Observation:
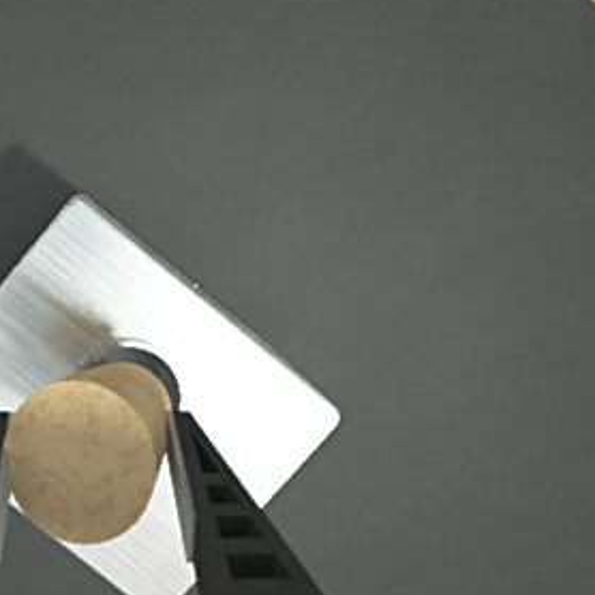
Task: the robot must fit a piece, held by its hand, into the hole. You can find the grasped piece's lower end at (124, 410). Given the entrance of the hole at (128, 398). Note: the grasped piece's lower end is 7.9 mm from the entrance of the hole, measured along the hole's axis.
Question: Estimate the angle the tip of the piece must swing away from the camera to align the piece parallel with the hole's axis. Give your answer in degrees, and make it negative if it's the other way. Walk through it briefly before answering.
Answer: Tip at (124, 410)
30 mm back along its center line: (96, 439)
If it were straight, that would be at (132, 465)
The difference has a component of 27.2 px closer to the camera
At about 4.34 px/mm, that's 27.2 / 4.34 = 6.3 mm
Its rear end leans asin(6.3 / 30) = 12° that way, so its tip points farther from the camera
=> -12
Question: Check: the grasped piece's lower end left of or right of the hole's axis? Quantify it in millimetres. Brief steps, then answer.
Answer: Tip at (124, 410), hole at (128, 398)
Gap along the axis ≈ 7.9 mm
Pushed straight in, it lands at (122, 398)
Its miss has a component of 5.7 px left
Scale that way ≈ 3.49 px/mm
Offset = 5.7 / 3.49 = 1.6 mm
=> Left, 1.6 mm
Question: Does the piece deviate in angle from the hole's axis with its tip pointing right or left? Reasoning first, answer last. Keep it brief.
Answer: Tip at (124, 410)
30 mm back along its center line: (96, 439)
If it were straight, that would be at (132, 465)
The difference has a component of 31.8 px left
At about 4.5 px/mm, that's 31.8 / 4.5 = 7.1 mm
Its rear end leans asin(7.1 / 30) = 14° that way, so its tip points right
=> Right
